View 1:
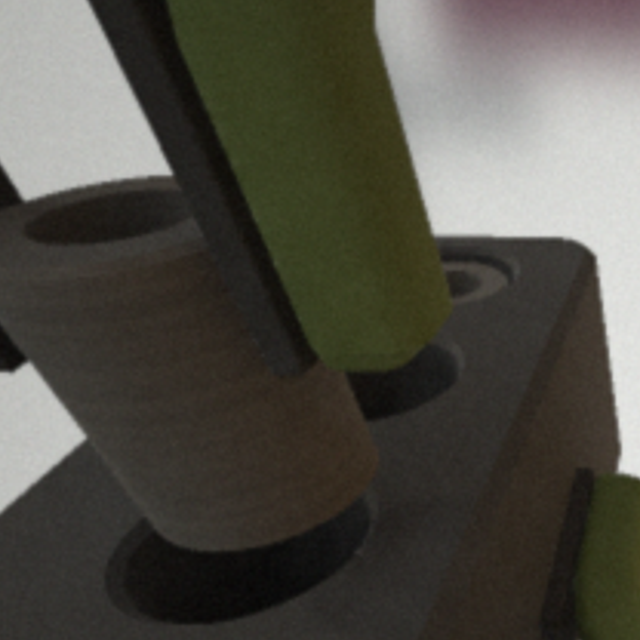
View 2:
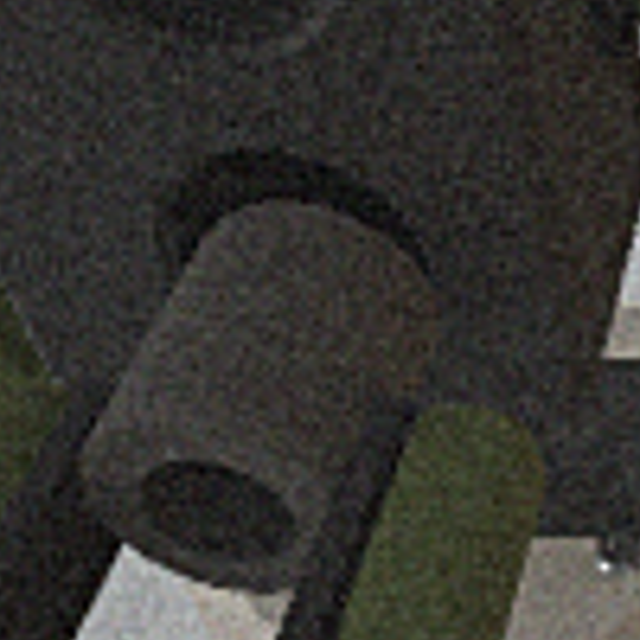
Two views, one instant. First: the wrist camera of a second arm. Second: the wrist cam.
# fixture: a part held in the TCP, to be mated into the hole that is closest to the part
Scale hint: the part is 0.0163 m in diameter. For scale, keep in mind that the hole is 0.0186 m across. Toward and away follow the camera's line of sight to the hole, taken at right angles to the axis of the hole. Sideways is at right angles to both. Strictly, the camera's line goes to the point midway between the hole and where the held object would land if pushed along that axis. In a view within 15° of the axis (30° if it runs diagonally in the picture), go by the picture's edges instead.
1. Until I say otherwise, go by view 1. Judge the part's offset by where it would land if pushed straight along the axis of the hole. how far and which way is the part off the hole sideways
3.3 mm right

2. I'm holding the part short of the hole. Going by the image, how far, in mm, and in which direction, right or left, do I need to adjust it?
3.3 mm, left

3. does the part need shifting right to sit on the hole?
no
